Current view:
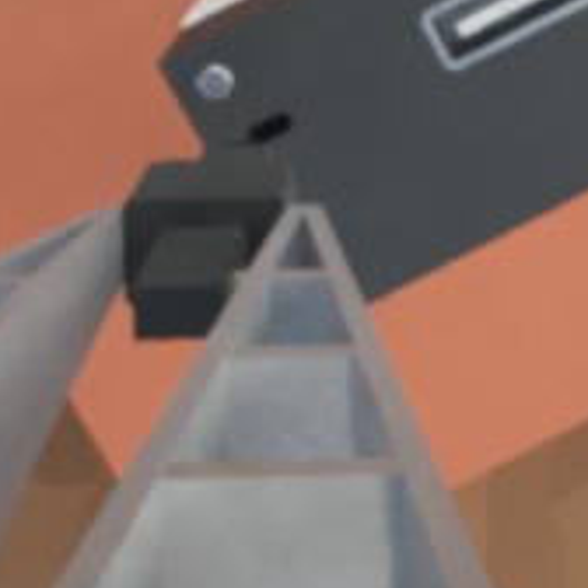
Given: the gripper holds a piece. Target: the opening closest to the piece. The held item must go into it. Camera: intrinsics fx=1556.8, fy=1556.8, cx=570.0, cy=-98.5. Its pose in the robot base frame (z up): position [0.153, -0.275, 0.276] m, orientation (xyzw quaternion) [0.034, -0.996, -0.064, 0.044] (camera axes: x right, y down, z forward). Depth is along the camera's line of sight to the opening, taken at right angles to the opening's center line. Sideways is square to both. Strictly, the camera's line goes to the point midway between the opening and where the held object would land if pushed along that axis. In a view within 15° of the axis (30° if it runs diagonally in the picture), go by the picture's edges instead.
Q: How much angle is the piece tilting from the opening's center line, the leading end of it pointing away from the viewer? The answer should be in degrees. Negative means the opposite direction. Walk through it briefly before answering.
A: If it were straight, the piece would be seen about 18° from end-on
It's seen about 16° from end-on
Its rear end leans 18 - 16 = 2° toward the viewer, so its leading end points away from the viewer
Answer: 2
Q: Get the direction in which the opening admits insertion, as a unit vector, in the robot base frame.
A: [0.00, 0.00, -1.00]
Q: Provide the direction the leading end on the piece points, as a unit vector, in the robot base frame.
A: [0.02, 0.03, -1.00]
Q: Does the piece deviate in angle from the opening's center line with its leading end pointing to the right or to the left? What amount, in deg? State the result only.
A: 0 deg
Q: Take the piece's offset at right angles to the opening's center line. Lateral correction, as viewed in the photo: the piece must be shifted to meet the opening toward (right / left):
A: Right
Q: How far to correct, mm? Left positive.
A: -1.8 mm
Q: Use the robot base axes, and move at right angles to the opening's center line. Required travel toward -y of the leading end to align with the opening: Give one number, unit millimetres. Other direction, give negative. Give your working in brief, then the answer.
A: Move to the right ≈ 1.8 mm, along [-0.95, 0.32, 0.00]
Move away from the viewer ≈ -0.3 mm, along [0.32, 0.95, 0.00]
y: 1.8 × 0.32 + -0.3 × 0.95 = 0.3 mm
Answer: -0.3
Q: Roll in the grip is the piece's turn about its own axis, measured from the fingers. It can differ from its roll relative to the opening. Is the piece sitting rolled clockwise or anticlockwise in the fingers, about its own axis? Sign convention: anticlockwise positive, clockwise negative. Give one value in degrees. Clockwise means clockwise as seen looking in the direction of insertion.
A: 0
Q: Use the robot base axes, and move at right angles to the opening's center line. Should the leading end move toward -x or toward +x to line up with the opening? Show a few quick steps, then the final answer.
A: Move to the right ≈ 1.8 mm, along [-0.95, 0.32, 0.00]
Move away from the viewer ≈ -0.3 mm, along [0.32, 0.95, 0.00]
x: 1.8 × -0.95 + -0.3 × 0.32 = -1.8 mm
Answer: -x
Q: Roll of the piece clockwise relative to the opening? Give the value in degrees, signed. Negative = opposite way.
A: 27
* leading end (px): x=245, y=149
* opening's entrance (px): x=269, y=129
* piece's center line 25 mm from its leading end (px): x=220, y=211
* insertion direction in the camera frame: [-0.08, -0.13, 0.99]
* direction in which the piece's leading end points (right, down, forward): [-0.10, -0.10, 0.99]
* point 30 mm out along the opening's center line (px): x=239, y=204
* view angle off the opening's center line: 17 deg
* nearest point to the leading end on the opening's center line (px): x=260, y=152
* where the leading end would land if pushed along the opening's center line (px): x=255, y=126
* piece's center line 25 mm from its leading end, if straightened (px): x=215, y=218
